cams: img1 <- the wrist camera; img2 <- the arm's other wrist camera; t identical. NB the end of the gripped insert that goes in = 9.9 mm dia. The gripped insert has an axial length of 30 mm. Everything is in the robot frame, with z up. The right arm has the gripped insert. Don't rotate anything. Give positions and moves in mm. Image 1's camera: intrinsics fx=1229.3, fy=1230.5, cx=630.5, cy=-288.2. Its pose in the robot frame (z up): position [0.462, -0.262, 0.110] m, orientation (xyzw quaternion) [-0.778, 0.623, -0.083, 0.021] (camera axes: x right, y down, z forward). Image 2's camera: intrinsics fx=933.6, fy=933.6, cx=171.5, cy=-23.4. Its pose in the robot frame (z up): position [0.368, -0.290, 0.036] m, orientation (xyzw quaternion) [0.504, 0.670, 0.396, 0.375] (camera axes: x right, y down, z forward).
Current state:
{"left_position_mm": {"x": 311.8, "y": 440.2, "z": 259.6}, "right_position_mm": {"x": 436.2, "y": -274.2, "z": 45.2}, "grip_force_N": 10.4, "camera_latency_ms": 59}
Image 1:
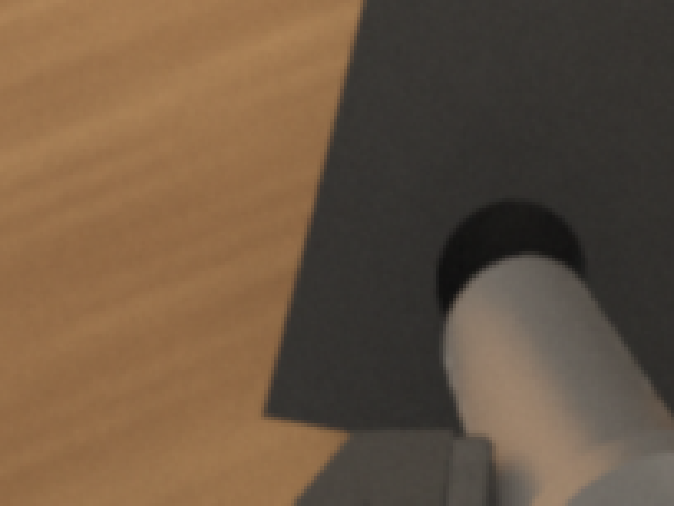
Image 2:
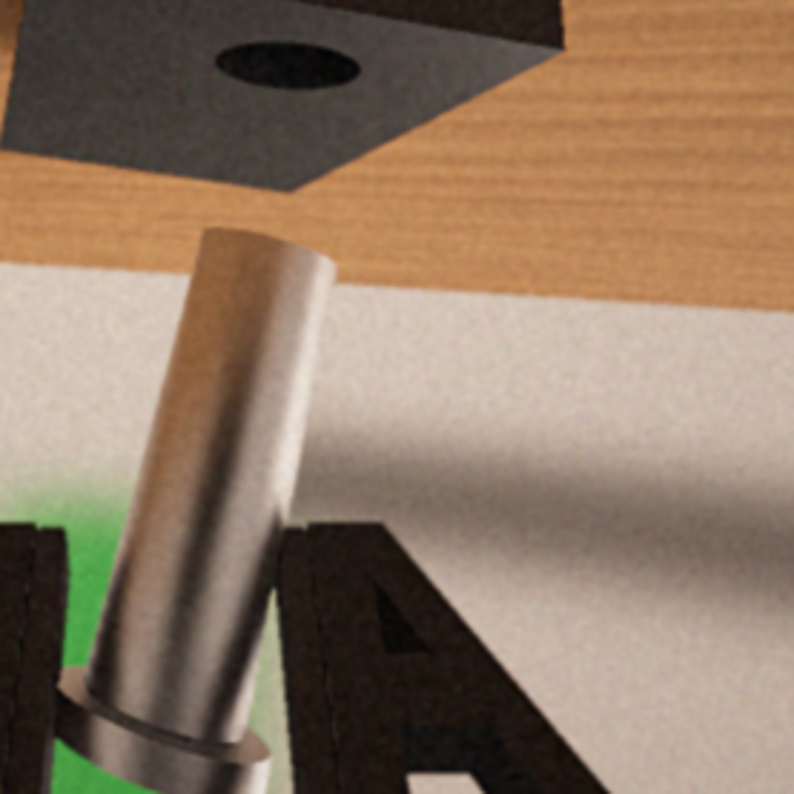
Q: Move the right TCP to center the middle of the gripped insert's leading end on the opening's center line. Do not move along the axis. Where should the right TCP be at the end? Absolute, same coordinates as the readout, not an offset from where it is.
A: {"x": 435.5, "y": -273.8, "z": 45.2}
